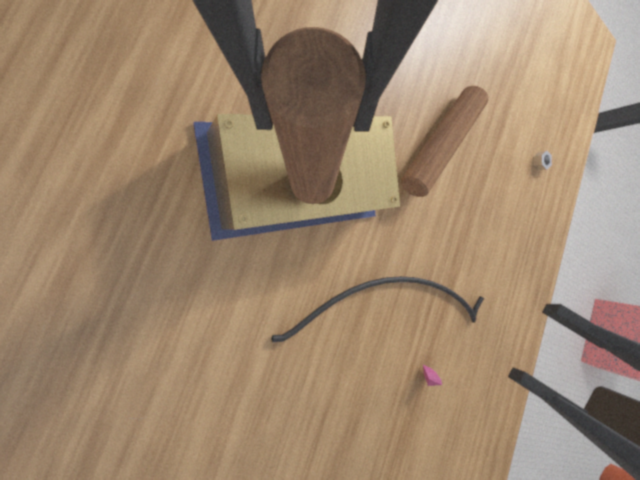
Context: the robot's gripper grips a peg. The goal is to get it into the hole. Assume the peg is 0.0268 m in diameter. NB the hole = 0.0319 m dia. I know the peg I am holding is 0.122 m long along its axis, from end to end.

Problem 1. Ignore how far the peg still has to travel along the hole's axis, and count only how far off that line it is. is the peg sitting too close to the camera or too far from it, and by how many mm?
too close to the camera, 10.2 mm

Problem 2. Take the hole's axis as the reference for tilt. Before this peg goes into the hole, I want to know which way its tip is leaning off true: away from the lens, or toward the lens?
Away from the lens

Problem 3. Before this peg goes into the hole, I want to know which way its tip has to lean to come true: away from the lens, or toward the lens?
Toward the lens

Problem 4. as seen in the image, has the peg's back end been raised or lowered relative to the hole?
it's been raised.

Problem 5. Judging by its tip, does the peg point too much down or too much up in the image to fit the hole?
down

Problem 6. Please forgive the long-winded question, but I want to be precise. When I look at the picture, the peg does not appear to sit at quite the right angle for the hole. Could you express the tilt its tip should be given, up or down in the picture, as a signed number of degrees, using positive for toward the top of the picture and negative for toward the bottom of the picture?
+12.6°
